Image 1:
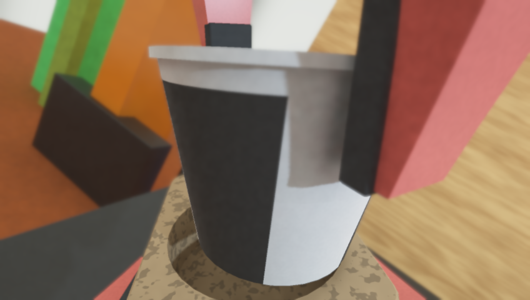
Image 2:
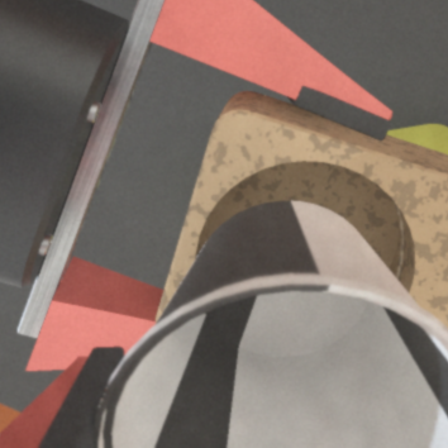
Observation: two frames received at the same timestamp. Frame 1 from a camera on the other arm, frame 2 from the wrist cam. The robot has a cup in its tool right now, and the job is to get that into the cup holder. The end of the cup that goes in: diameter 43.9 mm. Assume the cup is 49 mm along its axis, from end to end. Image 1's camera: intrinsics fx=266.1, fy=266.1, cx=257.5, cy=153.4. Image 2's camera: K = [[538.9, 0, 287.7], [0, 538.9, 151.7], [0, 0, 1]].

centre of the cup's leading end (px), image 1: (271, 228)
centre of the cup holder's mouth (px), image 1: (256, 229)
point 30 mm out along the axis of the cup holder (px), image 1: (256, 140)
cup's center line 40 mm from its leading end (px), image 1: (283, 95)
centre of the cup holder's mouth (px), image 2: (305, 266)
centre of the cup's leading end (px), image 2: (285, 283)
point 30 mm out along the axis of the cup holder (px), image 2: (312, 338)
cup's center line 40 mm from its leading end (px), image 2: (294, 411)
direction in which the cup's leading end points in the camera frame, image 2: [-0.04, -0.33, 0.94]
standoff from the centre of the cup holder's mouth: 2.7 mm
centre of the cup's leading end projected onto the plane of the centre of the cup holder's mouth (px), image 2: (285, 277)
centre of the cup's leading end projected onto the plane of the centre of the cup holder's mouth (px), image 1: (271, 235)

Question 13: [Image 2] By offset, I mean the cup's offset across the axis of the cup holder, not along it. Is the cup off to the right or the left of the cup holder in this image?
The left

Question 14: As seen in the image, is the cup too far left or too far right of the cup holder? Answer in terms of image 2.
Too far left

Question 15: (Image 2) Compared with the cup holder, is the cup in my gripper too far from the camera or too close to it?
It's too far from the camera.

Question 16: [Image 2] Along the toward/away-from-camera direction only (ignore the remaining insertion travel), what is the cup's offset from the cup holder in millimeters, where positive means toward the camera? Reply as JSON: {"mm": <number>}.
{"mm": -2.7}

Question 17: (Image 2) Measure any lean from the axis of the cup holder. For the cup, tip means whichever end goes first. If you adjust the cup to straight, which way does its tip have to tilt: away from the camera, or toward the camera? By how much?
Away from the camera, 4.3 degrees

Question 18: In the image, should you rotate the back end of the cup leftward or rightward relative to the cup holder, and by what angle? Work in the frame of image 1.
Leftward, 2.9°
